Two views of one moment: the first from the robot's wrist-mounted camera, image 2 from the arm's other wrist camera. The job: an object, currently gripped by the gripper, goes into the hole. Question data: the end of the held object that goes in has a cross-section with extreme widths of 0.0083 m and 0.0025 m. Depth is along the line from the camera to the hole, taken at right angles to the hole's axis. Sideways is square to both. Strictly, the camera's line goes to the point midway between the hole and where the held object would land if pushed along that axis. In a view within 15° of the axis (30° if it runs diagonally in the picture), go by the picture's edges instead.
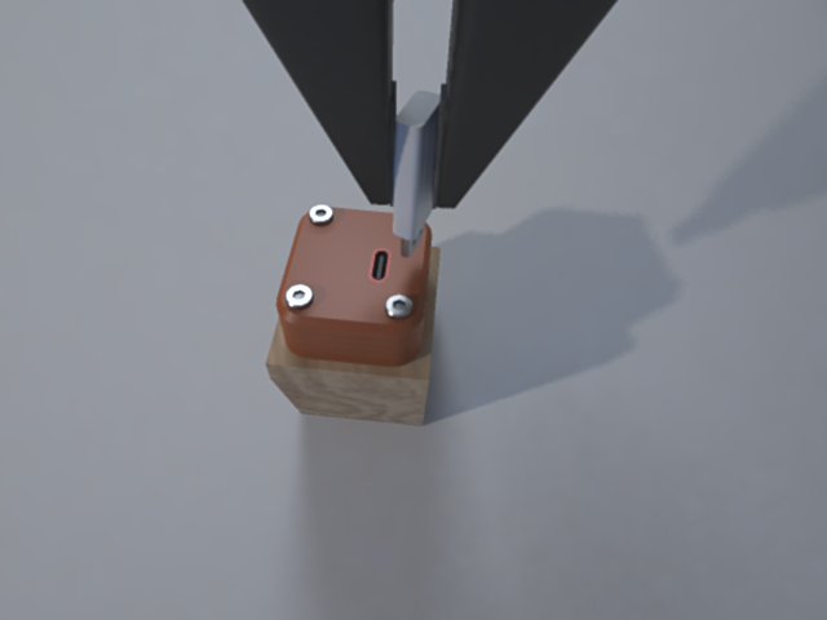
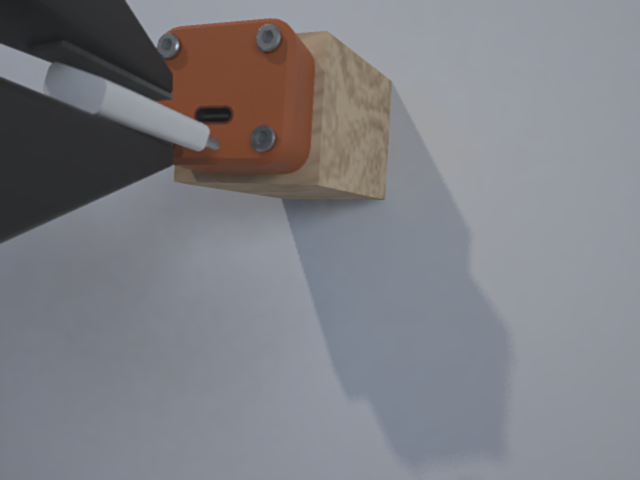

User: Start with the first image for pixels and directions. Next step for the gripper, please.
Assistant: Twist the object 18° anticlockwise, as seen from its rear end. Shift the object 6.9 mm to the left and 0.9 mm toward the viewer. Then slide it straight in.

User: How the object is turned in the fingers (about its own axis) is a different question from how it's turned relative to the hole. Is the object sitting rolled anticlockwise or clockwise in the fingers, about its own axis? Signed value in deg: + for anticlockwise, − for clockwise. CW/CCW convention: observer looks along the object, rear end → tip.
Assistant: -21
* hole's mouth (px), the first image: (380, 265)
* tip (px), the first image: (411, 245)
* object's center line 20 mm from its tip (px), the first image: (415, 173)
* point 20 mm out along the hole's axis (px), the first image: (379, 198)
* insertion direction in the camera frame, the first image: [-0.04, 0.59, 0.81]
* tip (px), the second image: (204, 139)
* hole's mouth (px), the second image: (213, 115)
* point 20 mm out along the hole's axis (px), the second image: (156, 85)
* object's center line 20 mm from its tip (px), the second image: (141, 114)
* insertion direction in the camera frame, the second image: [0.29, 0.00, 0.96]
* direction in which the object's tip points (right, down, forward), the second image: [0.28, 0.00, 0.96]
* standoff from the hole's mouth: 5.8 mm
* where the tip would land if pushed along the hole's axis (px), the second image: (218, 145)
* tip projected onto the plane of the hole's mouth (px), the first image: (410, 262)

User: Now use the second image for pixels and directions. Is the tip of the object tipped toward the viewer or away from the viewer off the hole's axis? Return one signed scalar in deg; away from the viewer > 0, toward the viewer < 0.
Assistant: 1

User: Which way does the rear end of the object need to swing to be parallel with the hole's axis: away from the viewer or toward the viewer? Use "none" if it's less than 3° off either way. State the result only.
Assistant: none
